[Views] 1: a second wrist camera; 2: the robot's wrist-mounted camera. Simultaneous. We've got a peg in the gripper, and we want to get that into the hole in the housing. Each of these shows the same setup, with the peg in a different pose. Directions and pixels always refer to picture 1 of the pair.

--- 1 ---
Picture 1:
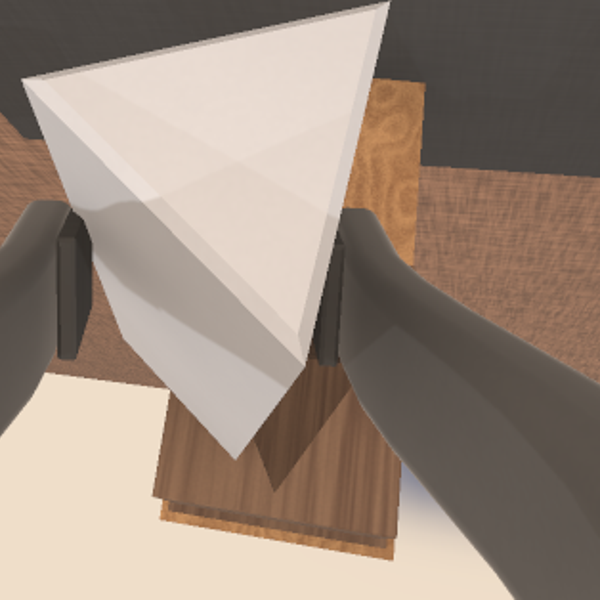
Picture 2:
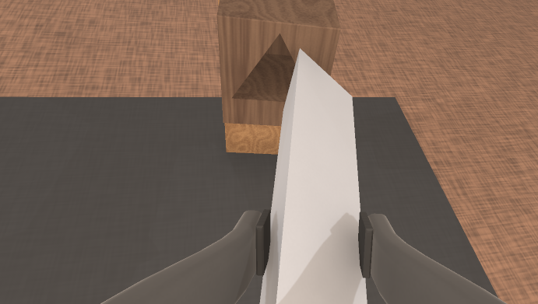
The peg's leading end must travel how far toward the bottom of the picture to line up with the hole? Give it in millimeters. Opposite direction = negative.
2.4
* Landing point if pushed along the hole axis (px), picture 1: x=212, y=366

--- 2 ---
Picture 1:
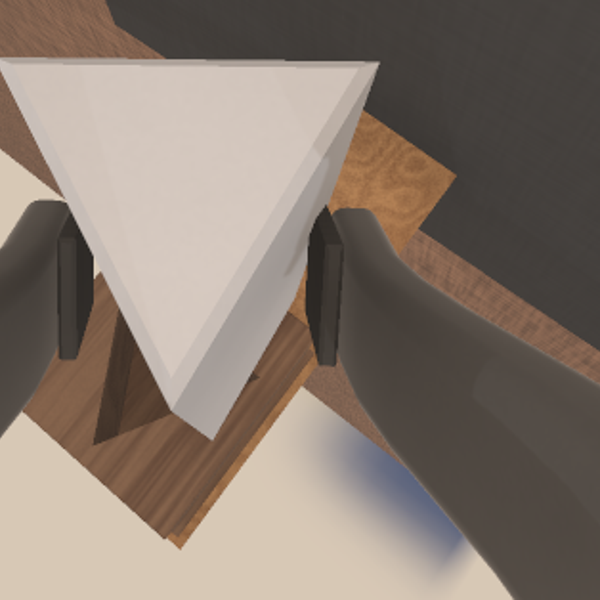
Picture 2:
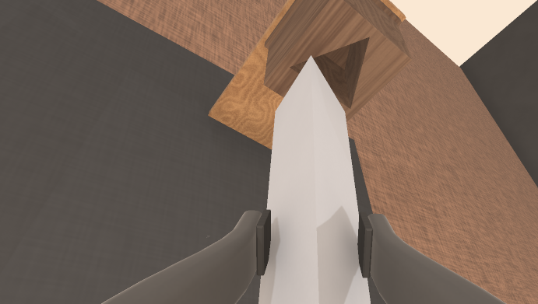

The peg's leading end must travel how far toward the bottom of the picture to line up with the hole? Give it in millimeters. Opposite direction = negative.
2.5
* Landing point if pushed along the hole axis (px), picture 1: x=216, y=351
